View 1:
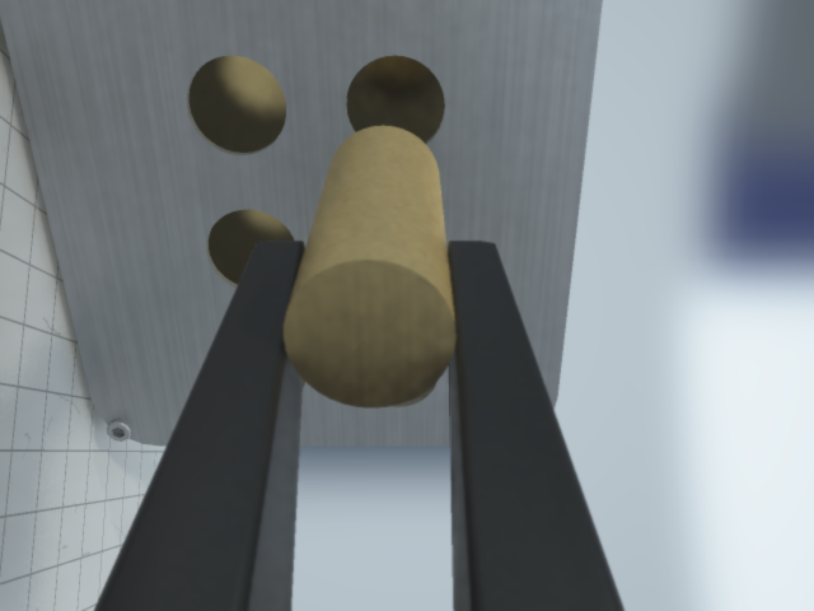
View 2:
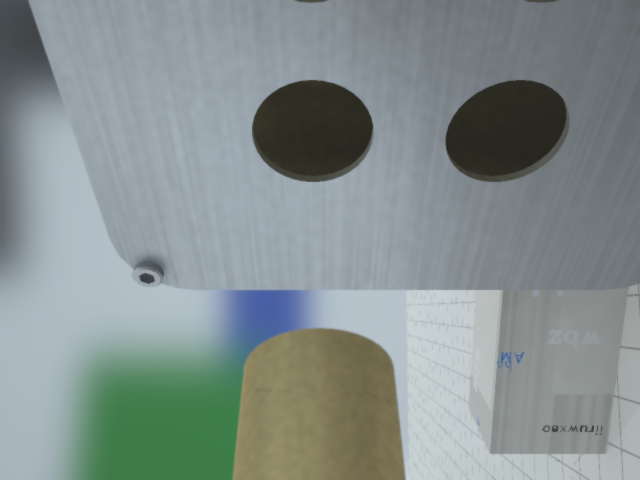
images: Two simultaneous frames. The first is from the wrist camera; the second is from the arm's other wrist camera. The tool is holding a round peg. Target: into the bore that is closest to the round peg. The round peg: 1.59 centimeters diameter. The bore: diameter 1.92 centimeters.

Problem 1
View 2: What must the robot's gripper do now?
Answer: It's lined up and straight, so guide it straight in.
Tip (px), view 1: (383, 180)
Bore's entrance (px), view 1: (395, 106)
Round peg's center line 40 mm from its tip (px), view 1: (371, 317)
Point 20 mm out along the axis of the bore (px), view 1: (393, 135)
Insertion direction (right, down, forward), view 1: [0.00, -0.47, 0.88]
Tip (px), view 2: (319, 373)
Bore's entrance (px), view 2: (312, 134)
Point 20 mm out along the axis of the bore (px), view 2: (311, 219)
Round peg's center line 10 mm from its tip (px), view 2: (319, 464)
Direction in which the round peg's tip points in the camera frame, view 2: [0.00, -0.70, 0.72]
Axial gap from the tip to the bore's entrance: 0.0440 m
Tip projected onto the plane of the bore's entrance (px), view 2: (319, 136)
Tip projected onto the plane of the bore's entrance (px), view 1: (389, 105)
